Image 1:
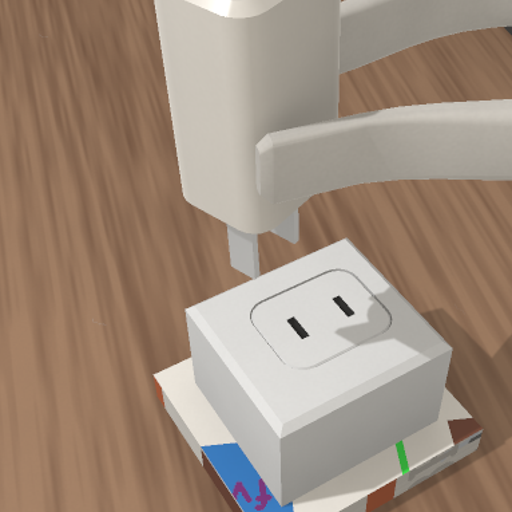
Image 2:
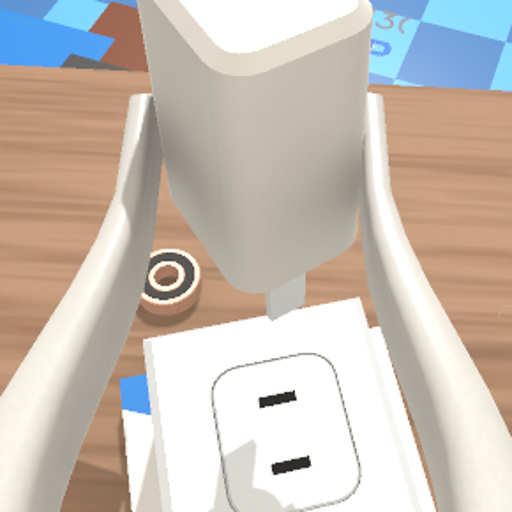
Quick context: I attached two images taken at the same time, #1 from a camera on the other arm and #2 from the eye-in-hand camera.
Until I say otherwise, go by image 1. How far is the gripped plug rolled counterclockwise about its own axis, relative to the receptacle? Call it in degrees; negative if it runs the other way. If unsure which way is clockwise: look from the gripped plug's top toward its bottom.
19.9
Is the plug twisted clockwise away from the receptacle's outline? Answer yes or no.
No
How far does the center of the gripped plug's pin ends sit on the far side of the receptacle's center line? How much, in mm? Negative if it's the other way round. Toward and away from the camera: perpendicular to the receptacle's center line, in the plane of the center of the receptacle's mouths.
-7.2
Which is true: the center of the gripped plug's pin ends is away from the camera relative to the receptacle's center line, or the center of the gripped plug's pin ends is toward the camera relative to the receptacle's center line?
Toward
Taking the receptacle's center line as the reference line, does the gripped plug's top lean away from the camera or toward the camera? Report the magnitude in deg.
Toward, 0.1°
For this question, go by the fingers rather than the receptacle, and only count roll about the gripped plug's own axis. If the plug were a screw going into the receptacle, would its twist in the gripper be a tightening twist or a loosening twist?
It would be a loosening twist of 31.5 degrees.
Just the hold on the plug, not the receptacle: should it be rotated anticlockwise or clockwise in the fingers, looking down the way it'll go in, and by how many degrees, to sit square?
Clockwise, 31.5°
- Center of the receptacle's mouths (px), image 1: (320, 316)
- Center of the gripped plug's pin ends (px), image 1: (265, 254)
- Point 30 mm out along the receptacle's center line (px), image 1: (324, 221)
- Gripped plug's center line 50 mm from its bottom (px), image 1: (251, 33)
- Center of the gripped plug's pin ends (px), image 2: (266, 282)
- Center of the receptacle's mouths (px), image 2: (284, 431)
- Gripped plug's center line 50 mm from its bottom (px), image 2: (254, 59)
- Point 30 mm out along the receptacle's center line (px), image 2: (280, 350)
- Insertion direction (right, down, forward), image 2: [-0.04, 0.64, 0.76]
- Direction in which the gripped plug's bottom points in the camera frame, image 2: [-0.04, 0.66, 0.75]
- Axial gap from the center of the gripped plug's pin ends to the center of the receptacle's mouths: 27.4 mm
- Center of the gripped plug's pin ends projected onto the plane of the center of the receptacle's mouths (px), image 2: (271, 361)
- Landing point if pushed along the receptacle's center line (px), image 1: (268, 340)
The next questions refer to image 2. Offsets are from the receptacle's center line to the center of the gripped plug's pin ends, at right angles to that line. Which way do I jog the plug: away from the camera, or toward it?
toward
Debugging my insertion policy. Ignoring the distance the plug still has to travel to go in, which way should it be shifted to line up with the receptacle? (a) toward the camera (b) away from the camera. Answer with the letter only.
a
